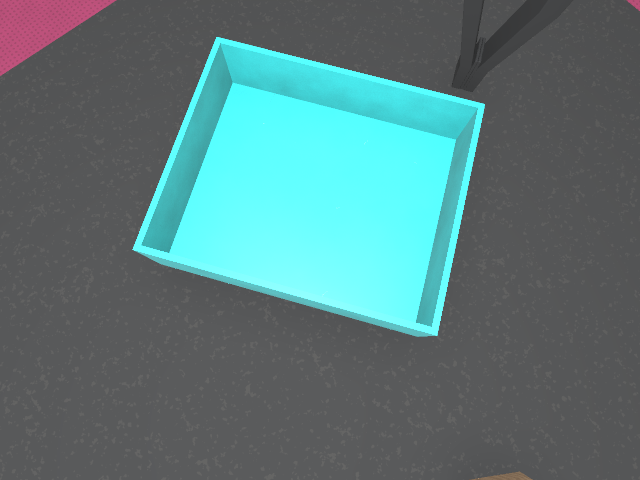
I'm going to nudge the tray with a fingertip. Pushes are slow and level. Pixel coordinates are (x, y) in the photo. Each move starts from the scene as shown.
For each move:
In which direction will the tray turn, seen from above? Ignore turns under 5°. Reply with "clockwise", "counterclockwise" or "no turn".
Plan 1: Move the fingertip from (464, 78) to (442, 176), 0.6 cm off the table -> clockwise
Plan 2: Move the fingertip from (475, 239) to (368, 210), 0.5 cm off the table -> no turn
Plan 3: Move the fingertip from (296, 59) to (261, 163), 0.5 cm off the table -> counterclockwise
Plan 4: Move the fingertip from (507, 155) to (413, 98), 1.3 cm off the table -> counterclockwise
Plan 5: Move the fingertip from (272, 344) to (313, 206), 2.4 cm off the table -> no turn
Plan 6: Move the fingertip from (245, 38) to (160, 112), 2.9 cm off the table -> counterclockwise
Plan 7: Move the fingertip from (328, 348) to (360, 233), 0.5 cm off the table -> counterclockwise
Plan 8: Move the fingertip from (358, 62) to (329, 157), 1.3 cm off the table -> no turn
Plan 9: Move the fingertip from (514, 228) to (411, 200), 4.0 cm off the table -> no turn
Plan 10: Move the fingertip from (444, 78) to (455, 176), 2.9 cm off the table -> clockwise
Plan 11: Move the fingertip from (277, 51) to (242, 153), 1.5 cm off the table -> counterclockwise
